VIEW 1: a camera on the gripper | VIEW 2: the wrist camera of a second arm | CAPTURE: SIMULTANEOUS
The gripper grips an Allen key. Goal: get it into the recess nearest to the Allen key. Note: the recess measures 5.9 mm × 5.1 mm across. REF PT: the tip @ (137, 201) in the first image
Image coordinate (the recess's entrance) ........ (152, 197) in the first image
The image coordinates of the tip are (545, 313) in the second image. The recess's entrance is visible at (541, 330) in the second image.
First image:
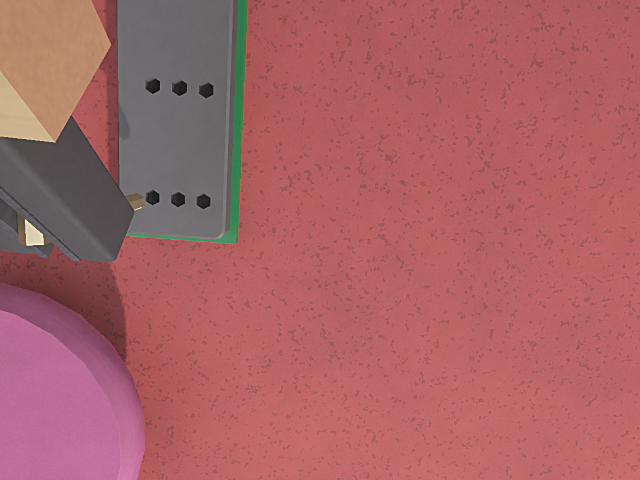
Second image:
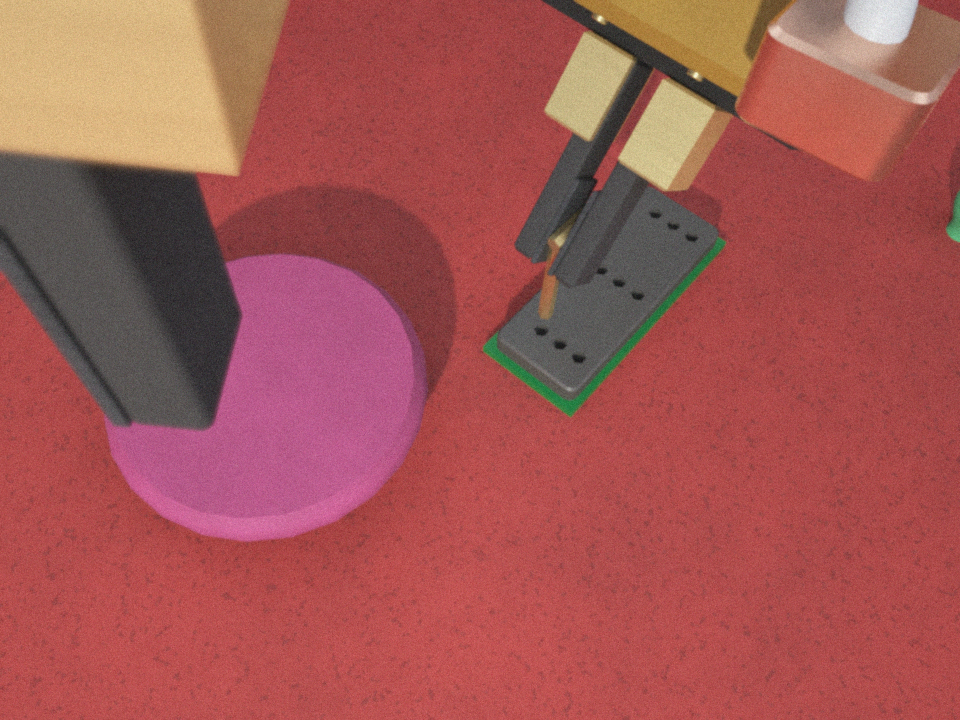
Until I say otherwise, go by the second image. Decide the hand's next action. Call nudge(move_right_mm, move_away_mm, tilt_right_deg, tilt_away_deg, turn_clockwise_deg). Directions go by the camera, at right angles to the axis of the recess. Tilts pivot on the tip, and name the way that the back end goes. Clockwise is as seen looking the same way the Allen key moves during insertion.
nudge(-0.4, 0.7, 0, 3, -2)
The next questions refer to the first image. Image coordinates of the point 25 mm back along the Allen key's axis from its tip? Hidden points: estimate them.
(98, 211)
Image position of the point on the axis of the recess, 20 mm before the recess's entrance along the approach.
(125, 201)
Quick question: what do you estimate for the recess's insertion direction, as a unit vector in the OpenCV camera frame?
[-0.01, -0.17, 0.99]
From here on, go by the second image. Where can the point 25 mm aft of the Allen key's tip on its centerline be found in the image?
(551, 279)
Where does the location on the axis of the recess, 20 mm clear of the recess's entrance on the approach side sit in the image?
(546, 302)
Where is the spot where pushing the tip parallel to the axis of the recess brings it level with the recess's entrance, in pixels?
(542, 331)
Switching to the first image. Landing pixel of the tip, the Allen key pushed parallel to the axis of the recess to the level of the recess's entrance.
(154, 198)
